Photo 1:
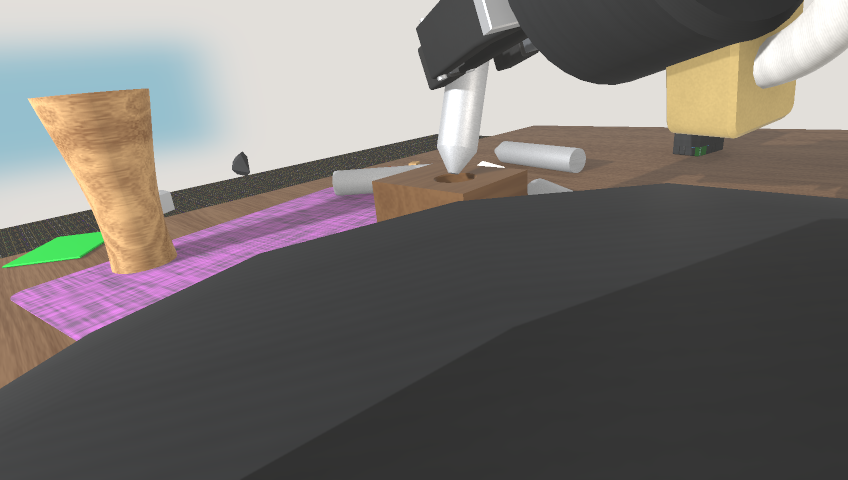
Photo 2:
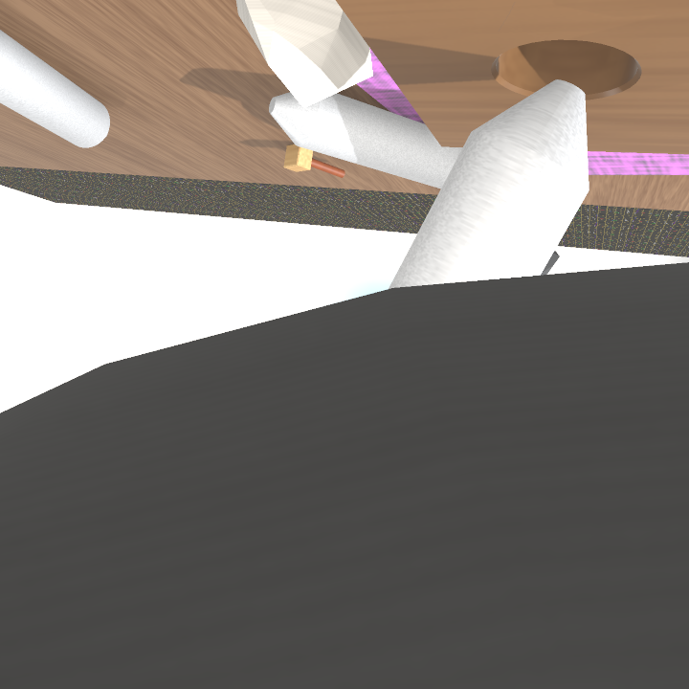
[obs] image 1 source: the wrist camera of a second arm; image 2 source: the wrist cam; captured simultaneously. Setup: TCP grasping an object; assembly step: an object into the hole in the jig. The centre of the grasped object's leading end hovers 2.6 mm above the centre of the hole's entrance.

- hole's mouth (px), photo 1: (455, 177)
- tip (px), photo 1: (453, 173)
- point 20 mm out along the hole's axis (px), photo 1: (452, 141)
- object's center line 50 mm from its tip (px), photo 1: (465, 84)
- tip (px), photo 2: (569, 88)
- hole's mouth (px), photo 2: (563, 73)
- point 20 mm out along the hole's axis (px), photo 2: (546, 189)
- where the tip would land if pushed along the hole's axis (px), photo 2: (571, 72)
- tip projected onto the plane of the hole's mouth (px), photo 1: (453, 178)
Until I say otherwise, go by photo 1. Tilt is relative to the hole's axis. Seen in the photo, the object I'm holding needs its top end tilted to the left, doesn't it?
Yes
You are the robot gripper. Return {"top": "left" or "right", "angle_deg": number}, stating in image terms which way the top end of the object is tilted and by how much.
{"top": "right", "angle_deg": 11.7}
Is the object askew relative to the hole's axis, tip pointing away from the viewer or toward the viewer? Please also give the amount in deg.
toward, 18.7°
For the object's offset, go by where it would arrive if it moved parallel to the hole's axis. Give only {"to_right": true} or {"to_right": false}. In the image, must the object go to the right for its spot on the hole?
{"to_right": true}
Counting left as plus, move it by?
-0.7 mm
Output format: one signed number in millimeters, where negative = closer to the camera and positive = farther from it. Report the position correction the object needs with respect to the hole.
1.1
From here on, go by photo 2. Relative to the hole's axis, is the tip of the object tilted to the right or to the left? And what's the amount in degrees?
right, 21.2°
